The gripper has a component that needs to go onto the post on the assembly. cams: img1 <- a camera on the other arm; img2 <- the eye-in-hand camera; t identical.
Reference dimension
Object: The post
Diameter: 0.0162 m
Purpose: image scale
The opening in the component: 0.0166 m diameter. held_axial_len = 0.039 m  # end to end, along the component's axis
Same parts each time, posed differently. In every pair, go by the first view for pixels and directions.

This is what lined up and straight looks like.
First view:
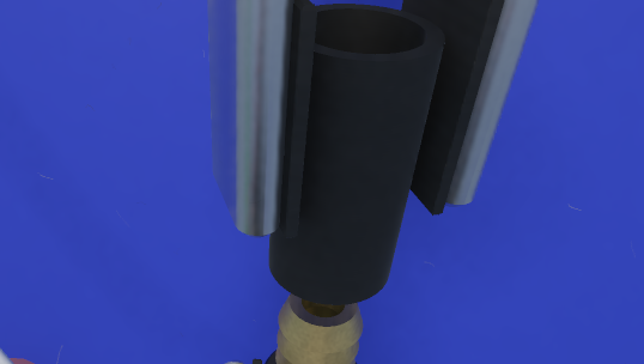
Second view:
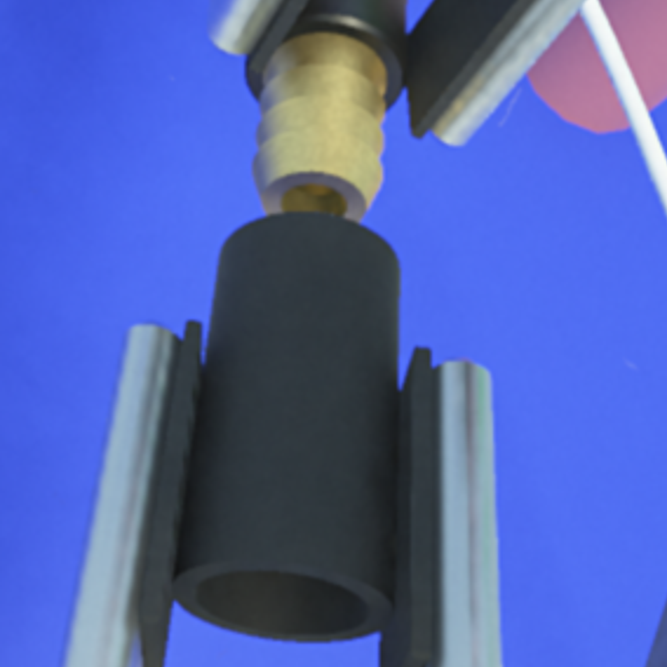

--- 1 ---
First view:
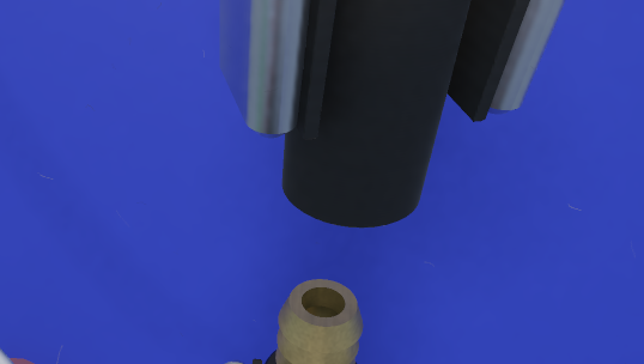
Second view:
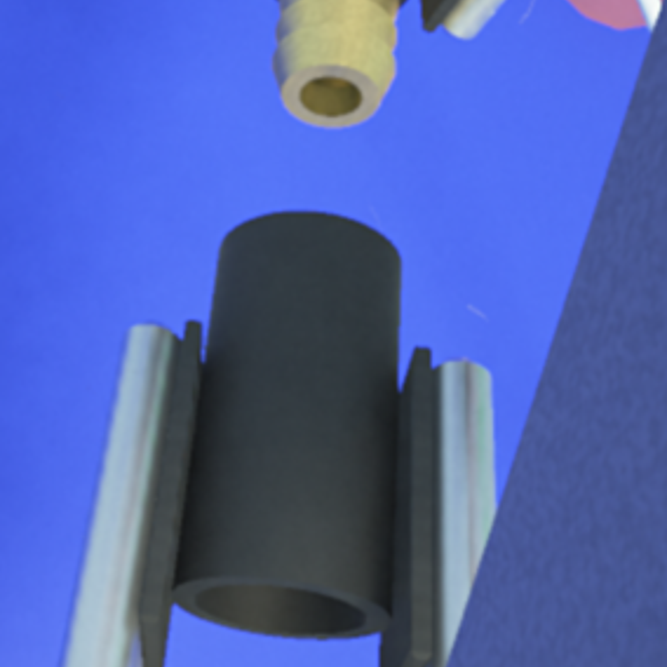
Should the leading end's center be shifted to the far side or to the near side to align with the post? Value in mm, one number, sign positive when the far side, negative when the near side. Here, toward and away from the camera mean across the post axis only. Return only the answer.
1.1
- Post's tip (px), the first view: [323, 301]
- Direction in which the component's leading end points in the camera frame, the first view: [-0.03, 0.74, 0.68]

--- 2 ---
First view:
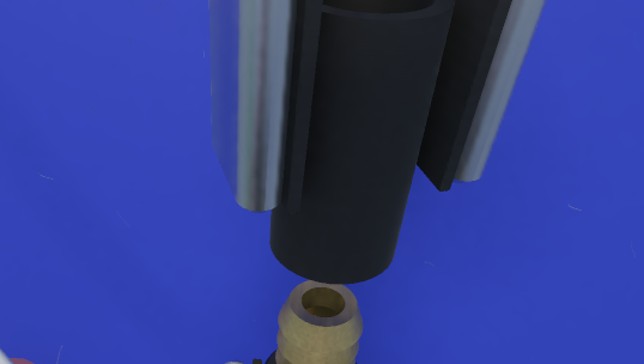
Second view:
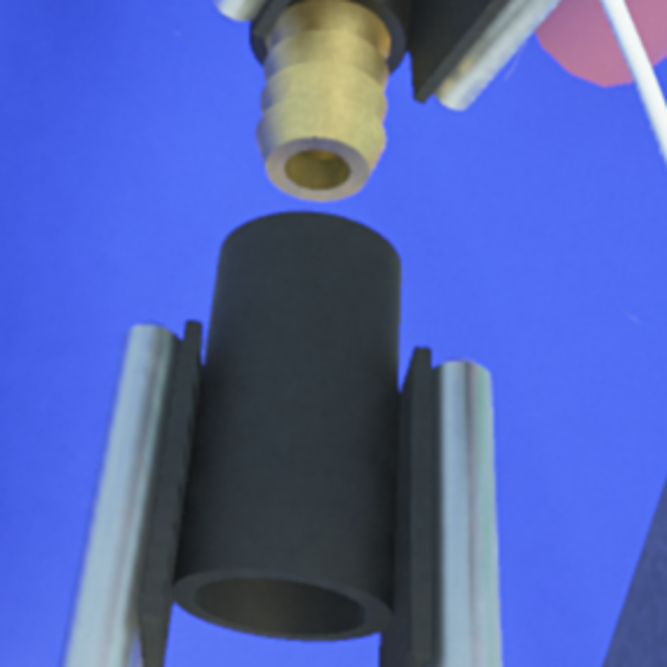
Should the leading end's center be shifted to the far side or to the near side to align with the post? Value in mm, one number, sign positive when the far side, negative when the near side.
0.1
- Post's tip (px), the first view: [323, 301]
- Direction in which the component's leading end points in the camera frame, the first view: [-0.04, 0.74, 0.68]

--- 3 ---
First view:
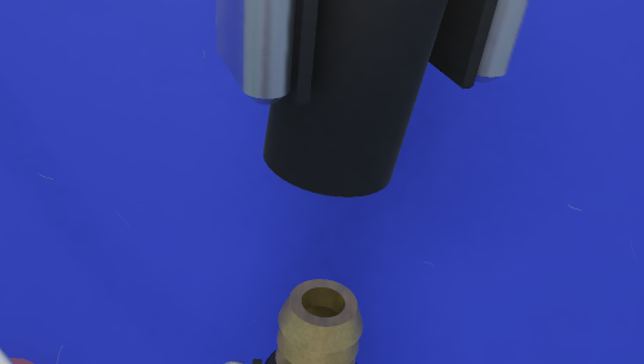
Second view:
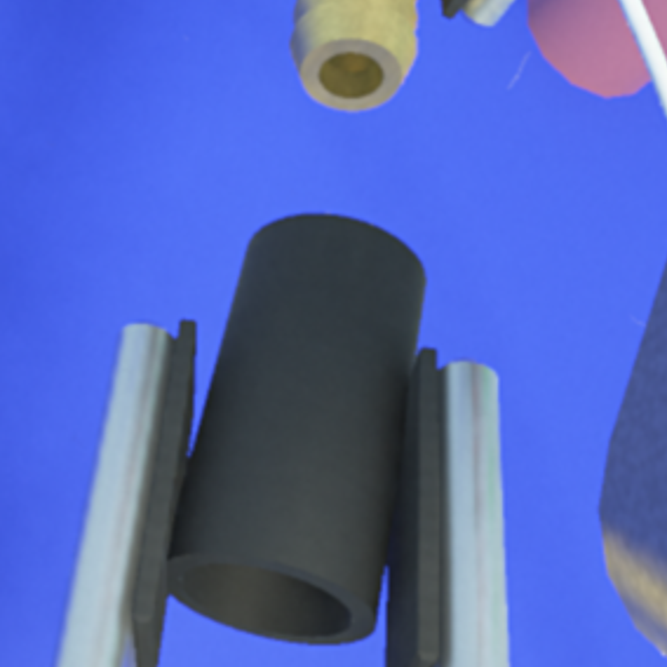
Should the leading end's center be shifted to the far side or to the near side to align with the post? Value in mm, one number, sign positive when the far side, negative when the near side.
-5.2
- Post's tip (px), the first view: [323, 301]
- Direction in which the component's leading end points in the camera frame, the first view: [-0.14, 0.76, 0.64]

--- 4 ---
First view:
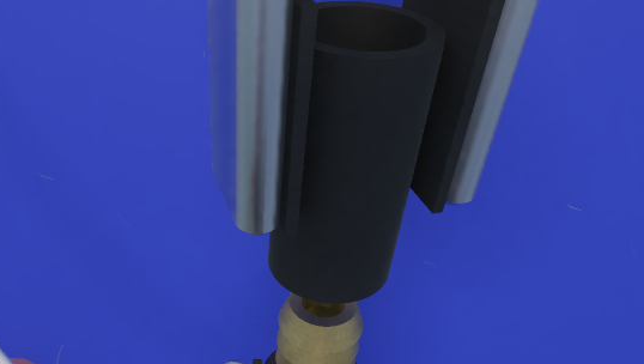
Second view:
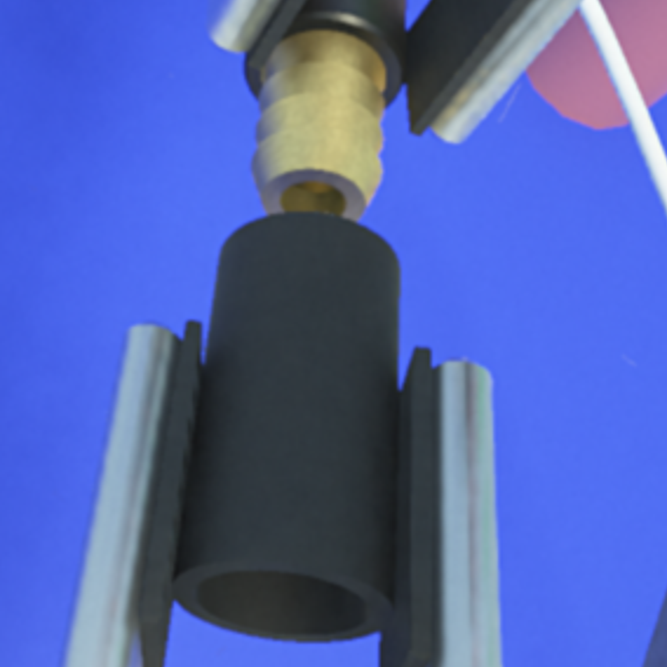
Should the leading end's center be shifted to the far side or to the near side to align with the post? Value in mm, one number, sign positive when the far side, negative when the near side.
0.0
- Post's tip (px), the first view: [323, 301]
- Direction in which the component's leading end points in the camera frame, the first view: [-0.04, 0.74, 0.68]

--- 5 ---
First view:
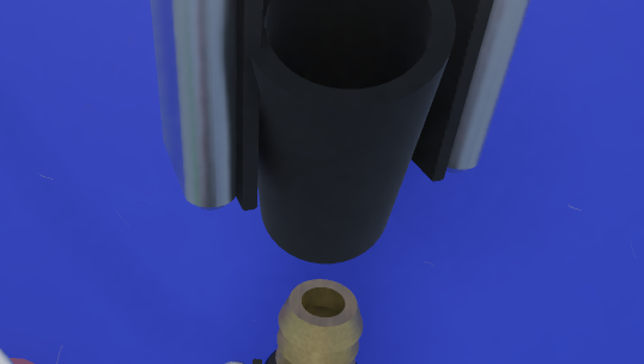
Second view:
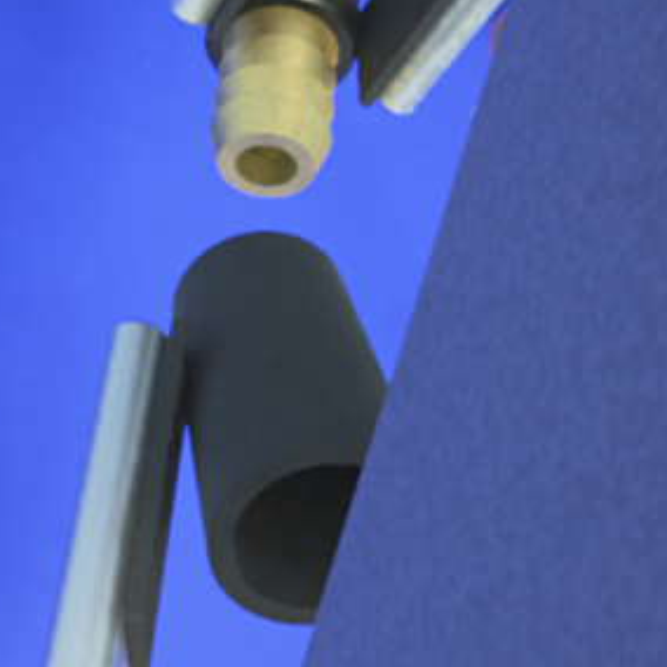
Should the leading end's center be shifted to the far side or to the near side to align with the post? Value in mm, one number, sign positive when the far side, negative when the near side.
-1.6
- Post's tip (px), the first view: [323, 301]
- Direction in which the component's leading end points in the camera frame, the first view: [0.04, 0.33, 0.94]
